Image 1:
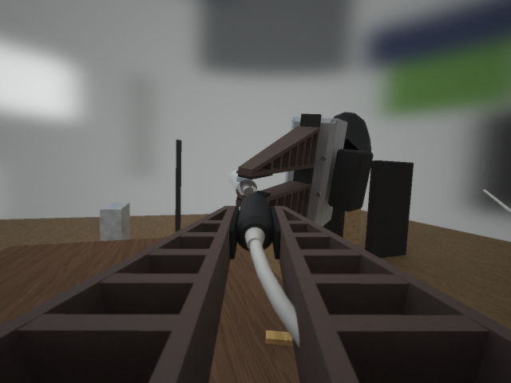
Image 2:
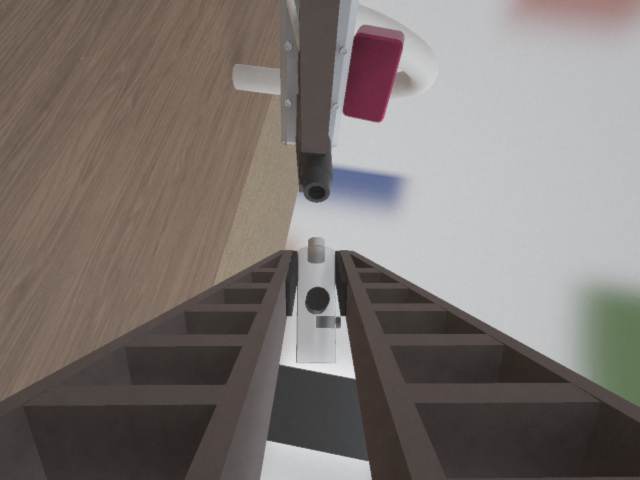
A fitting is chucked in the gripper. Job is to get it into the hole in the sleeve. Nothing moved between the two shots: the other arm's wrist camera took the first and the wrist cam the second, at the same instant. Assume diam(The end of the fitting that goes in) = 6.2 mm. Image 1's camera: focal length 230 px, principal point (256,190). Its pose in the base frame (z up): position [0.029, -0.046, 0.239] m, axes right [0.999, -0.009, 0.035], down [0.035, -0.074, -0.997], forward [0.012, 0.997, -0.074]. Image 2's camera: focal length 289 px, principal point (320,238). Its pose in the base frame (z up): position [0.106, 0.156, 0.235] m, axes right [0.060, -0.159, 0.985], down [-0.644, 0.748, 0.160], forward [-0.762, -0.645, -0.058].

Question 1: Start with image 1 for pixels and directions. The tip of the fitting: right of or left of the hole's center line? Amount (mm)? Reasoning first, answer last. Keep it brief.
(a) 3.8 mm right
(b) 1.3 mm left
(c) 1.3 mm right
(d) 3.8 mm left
Leading end at (248,192), hole at (255,203)
Gap along the axis ≈ 21.4 mm
Pushed straight in, it lands at (247,202)
Its miss has a component of 7.6 px left
Scale that way ≈ 2.0 px/mm
Offset = 7.6 / 2.0 = 3.8 mm
Final answer: d
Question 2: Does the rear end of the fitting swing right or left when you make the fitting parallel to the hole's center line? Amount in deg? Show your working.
Leading end at (248,192)
30 mm back along its center line: (238,181)
If it were straight, that would be at (249,181)
The difference has a component of 10.9 px left
At about 1.4 px/mm, that's 10.9 / 1.4 = 7.8 mm
Its rear end leans asin(7.8 / 30) = 15° that way, so its leading end points right
Final answer: 15° right
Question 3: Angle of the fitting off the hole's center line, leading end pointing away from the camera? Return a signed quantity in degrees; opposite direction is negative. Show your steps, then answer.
Leading end at (248,192)
30 mm back along its center line: (238,181)
If it were straight, that would be at (249,181)
The difference has a component of 0.2 px toward the camera
At about 1.37 px/mm, that's 0.2 / 1.37 = 0.1 mm
Its rear end leans asin(0.1 / 30) = 0° that way
Final answer: 0
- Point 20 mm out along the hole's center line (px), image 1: (255,193)
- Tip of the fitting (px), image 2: (316,240)
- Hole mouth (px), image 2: (316,192)
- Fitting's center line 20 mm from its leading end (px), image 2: (316,294)
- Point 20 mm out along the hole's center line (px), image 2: (316,230)
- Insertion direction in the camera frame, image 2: [-0.01, -0.76, 0.65]
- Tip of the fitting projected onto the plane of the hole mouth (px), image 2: (316,200)
